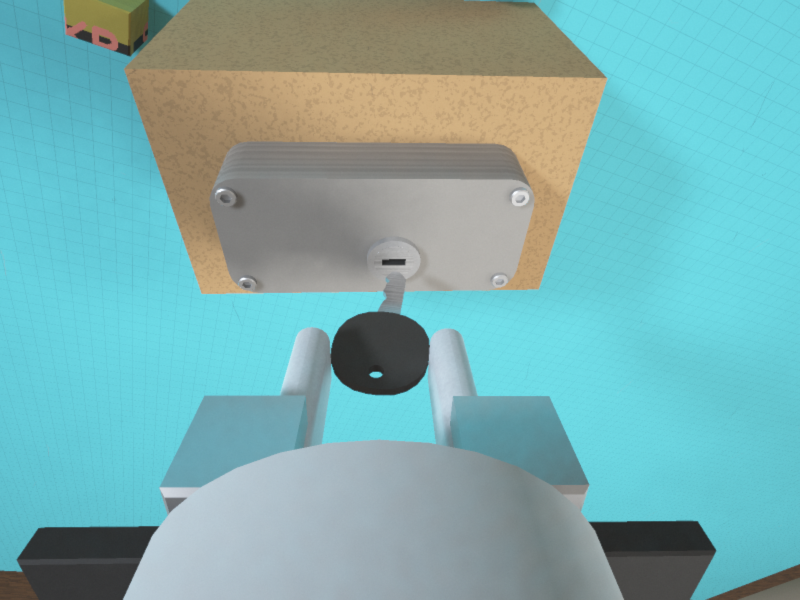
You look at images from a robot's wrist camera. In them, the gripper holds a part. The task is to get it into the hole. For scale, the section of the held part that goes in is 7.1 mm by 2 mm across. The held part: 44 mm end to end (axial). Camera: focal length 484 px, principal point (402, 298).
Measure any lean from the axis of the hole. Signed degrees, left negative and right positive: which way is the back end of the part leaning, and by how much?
-10.6°
